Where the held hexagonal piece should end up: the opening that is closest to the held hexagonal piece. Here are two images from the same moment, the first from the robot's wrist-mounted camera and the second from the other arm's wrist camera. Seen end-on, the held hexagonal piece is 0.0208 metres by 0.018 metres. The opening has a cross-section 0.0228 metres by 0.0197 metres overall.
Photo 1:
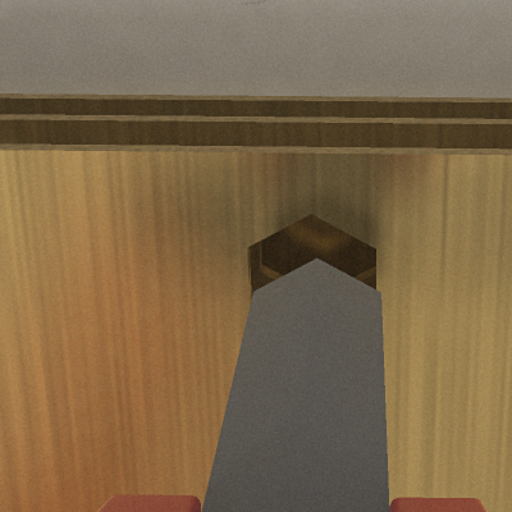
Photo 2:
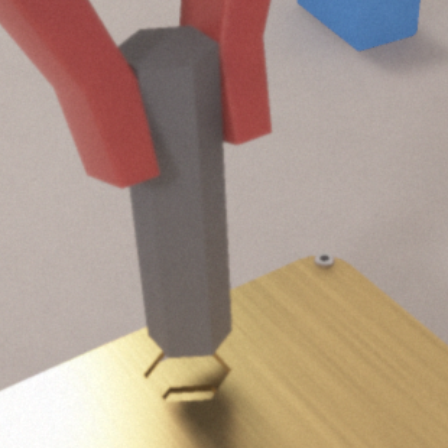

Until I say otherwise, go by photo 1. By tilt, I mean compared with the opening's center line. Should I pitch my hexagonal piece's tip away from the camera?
No.
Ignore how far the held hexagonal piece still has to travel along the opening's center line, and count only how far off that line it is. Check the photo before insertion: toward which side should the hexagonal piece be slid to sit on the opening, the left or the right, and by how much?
The left, 1.6 mm
